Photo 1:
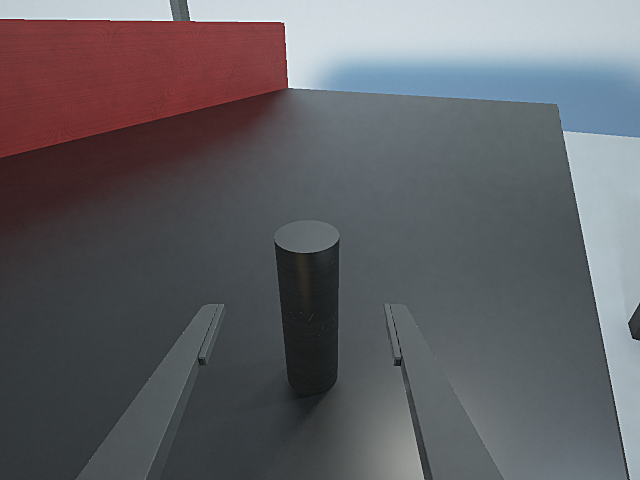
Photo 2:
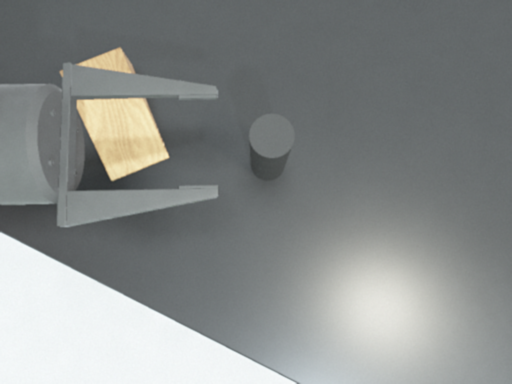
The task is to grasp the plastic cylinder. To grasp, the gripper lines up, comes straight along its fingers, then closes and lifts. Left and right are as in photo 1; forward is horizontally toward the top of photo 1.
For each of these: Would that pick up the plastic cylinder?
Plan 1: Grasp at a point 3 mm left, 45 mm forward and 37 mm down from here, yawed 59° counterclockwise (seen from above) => Yes
